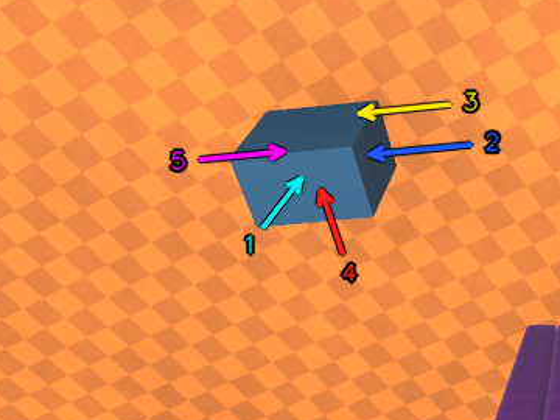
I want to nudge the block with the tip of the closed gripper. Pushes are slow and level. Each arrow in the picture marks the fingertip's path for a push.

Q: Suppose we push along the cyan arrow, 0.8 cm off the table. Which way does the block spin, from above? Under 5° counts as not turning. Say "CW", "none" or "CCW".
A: CW
